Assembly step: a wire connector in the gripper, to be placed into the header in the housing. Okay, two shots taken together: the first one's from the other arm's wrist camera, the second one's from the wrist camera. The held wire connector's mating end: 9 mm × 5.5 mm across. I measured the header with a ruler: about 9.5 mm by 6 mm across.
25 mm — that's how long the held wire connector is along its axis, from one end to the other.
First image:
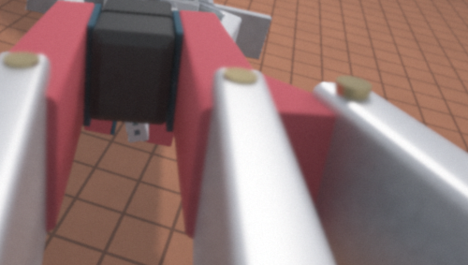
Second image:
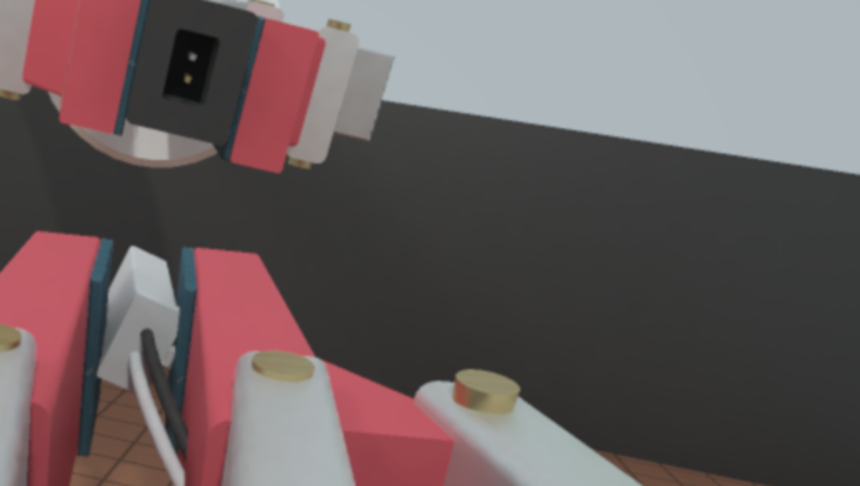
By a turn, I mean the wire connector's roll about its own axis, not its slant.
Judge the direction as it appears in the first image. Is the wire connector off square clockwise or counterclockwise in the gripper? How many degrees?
counterclockwise, 21°
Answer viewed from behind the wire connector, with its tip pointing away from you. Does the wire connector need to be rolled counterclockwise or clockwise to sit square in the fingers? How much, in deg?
counterclockwise, 21°
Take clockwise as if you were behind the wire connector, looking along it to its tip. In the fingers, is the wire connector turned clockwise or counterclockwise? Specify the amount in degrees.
clockwise, 21°
